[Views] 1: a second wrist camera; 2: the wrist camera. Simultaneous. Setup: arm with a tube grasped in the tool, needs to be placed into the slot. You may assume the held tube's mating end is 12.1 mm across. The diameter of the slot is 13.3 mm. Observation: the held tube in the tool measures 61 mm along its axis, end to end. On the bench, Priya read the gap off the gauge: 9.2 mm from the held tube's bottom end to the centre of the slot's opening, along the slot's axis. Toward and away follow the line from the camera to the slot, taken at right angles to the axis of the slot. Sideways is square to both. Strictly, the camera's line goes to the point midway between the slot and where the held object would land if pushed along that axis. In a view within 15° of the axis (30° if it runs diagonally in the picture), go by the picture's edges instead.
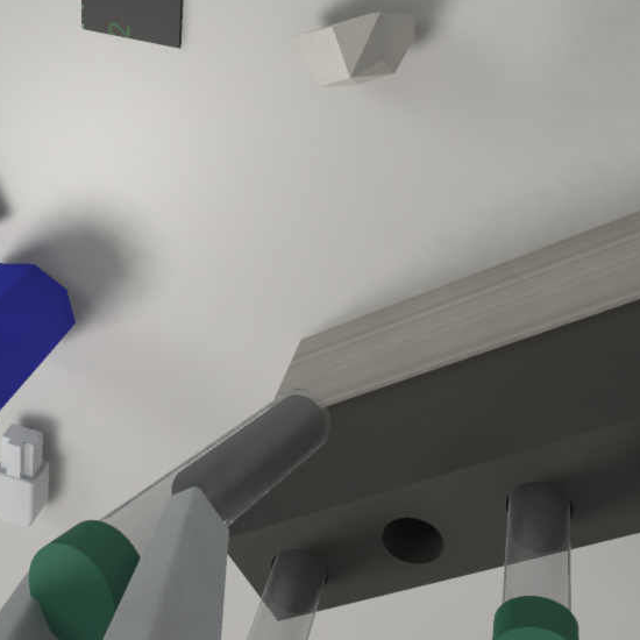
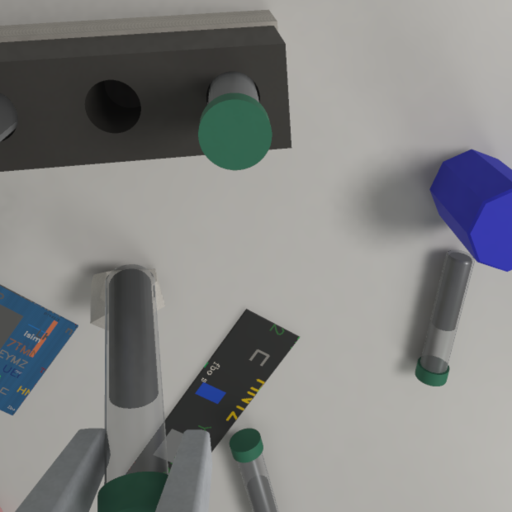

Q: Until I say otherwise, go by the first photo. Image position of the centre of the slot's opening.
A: (412, 541)

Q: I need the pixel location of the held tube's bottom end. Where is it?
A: (305, 417)

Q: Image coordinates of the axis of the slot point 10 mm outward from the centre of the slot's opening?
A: (405, 578)

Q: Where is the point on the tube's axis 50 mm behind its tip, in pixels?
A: (129, 551)

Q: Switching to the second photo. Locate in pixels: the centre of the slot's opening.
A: (113, 106)

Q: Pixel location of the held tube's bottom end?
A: (130, 279)

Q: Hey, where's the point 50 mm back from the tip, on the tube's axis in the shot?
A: (136, 465)

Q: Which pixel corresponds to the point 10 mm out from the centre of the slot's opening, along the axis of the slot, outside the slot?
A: (106, 117)

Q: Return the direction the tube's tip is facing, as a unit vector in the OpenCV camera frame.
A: [-0.23, -0.65, 0.72]

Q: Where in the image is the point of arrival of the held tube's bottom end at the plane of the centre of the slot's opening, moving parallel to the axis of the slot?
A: (134, 262)

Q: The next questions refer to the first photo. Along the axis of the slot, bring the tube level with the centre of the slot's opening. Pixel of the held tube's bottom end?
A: (317, 387)

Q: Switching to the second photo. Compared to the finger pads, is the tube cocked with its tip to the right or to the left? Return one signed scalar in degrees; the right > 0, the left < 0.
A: -15

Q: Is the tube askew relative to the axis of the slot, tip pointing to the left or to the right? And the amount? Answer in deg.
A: left, 15°

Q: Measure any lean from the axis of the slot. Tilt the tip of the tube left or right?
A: Right

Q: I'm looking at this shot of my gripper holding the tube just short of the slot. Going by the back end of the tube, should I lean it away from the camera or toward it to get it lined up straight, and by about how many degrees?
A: Toward the camera, 15°

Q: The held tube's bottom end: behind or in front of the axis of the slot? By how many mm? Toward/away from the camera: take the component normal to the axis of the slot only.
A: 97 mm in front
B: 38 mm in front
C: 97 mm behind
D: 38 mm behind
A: D

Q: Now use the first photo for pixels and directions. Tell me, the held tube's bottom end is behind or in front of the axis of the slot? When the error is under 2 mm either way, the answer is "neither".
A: in front

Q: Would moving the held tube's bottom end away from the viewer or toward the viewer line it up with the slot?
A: away
